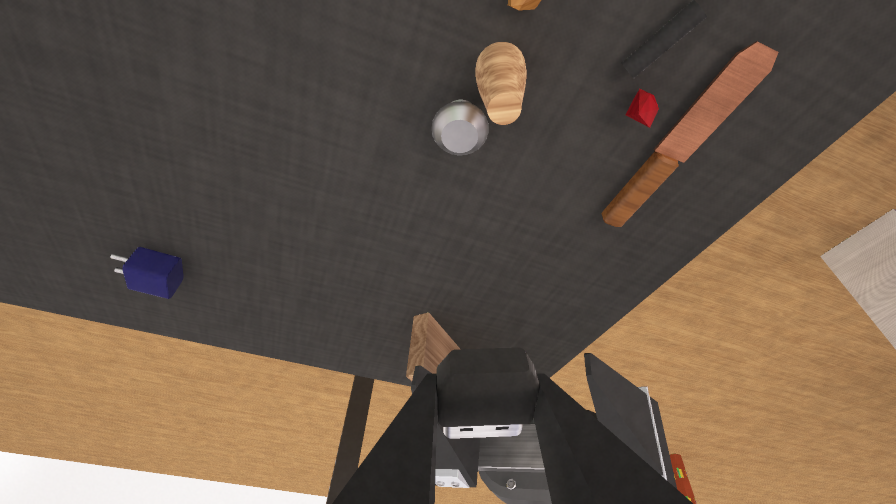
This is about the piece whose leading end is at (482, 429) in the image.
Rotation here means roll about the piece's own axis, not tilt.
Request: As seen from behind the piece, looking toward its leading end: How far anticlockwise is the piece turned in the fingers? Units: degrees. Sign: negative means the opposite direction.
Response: 2.3
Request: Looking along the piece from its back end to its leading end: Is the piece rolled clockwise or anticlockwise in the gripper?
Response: anticlockwise
